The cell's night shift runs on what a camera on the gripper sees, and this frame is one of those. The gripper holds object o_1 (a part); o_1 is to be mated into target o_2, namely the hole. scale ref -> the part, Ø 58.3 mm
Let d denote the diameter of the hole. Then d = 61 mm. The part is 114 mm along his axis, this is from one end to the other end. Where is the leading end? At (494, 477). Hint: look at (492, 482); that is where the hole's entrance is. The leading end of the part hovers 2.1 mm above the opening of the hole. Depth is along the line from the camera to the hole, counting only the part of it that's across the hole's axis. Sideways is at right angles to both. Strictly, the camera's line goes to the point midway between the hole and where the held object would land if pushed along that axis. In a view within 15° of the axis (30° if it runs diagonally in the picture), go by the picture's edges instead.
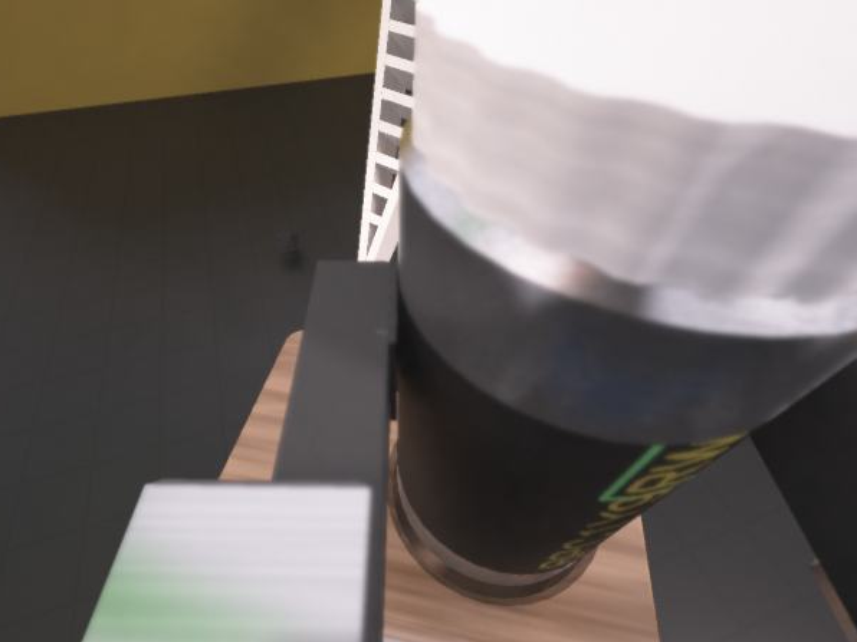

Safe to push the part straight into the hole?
Yes. It's lined up and straight, so guide it straight in.

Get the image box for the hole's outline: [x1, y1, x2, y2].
[392, 397, 596, 596]

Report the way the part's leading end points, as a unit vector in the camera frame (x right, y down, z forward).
[-0.01, 0.63, 0.77]

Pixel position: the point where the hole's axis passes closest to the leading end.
(493, 479)

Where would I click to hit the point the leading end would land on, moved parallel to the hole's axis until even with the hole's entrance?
(492, 480)

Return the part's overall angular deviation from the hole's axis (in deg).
0 deg
